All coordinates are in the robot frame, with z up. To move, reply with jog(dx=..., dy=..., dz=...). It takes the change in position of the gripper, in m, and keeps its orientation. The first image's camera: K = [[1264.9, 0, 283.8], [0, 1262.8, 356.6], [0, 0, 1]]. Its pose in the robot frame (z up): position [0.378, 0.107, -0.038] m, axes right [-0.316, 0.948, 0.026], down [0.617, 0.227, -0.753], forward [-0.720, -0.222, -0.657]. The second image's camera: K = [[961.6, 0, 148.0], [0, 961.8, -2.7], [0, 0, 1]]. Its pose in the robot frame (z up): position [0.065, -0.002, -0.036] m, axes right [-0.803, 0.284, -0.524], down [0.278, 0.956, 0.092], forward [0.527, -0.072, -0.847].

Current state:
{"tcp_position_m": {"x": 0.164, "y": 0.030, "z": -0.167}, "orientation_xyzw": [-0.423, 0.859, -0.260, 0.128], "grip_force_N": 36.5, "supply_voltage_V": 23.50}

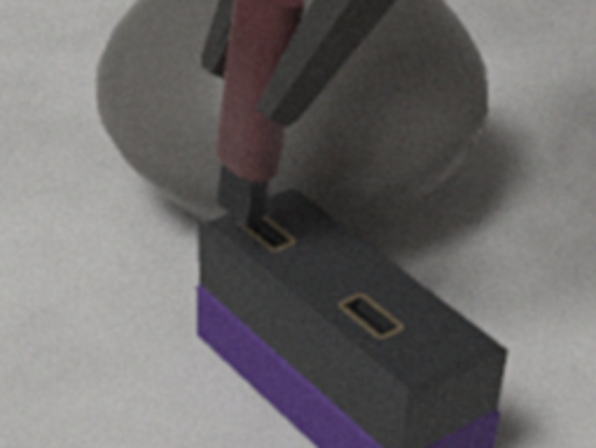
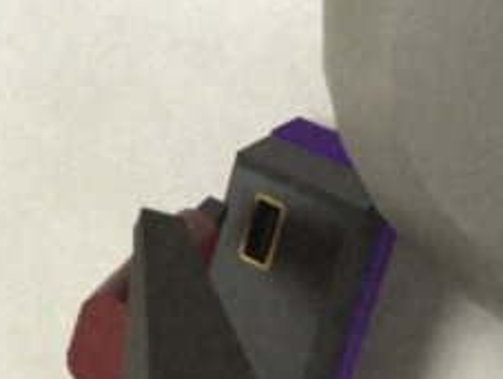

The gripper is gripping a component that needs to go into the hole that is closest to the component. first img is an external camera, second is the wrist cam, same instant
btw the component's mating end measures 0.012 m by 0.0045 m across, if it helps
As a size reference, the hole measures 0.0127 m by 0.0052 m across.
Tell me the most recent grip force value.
36.5 N
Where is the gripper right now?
{"x": 0.164, "y": 0.030, "z": -0.167}
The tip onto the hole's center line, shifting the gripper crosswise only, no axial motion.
jog(dx=-0.006, dy=0.004, dz=0.000)
